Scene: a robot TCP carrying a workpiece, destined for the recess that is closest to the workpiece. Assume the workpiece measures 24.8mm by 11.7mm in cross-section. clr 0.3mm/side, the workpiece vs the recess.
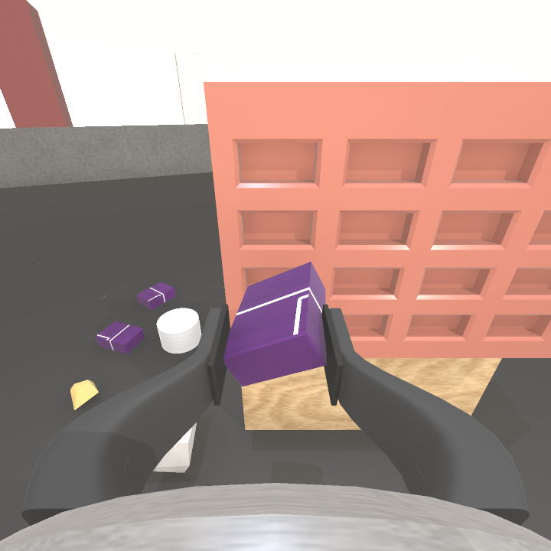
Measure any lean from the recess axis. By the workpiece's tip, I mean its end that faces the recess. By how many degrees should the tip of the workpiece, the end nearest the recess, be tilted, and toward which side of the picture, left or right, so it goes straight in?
8° to the left

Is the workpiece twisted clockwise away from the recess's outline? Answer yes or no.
No

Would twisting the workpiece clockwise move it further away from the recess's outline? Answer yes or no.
No

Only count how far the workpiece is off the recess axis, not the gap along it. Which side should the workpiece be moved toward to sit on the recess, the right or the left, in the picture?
left

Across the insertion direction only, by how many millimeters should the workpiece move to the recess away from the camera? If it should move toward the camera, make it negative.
+6.5 mm

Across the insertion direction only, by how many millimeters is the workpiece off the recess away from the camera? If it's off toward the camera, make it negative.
-6.5 mm

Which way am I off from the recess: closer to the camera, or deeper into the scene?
Closer to the camera.

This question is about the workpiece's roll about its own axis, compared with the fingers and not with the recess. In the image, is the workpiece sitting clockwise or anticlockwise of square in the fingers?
anticlockwise
